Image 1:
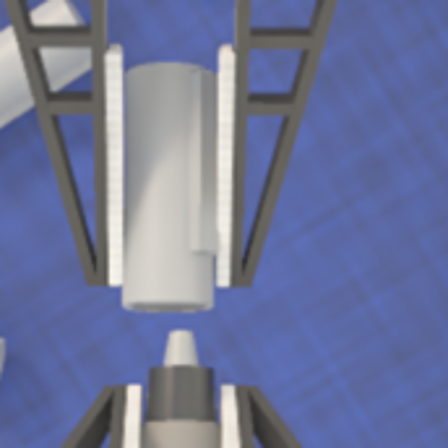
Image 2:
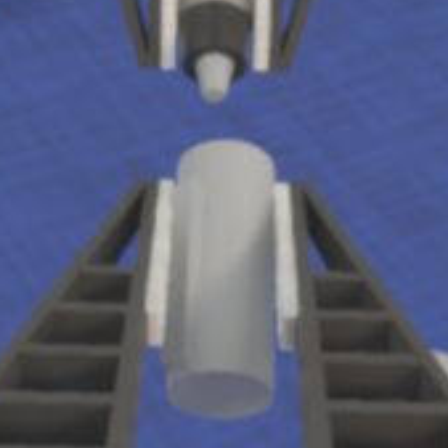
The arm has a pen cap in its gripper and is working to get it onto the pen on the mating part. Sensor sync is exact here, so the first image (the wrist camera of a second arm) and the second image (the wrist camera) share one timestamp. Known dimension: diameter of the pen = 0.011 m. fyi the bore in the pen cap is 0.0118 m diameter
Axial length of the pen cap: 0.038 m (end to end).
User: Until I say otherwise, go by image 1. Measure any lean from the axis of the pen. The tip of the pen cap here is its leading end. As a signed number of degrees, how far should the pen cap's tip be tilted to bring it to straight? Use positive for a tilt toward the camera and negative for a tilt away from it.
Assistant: +2°
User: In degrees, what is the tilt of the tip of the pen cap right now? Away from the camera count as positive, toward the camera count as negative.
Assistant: +2°
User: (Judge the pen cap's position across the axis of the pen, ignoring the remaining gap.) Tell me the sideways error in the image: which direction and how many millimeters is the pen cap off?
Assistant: Left, 2 mm
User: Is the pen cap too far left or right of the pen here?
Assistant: left
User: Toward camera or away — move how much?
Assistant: 11 mm toward the camera.
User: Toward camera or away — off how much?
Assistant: 11 mm away from the camera.
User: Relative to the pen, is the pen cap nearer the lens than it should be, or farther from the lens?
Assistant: Farther
